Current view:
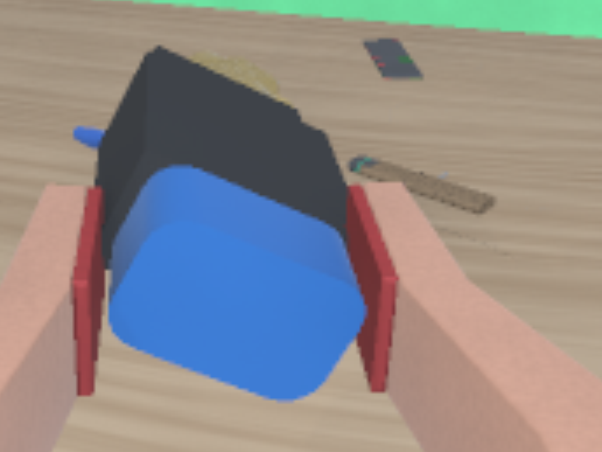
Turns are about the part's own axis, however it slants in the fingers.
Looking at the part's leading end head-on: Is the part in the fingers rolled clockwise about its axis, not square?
No
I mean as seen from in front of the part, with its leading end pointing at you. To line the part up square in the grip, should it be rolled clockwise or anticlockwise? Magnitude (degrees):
Clockwise, 26°
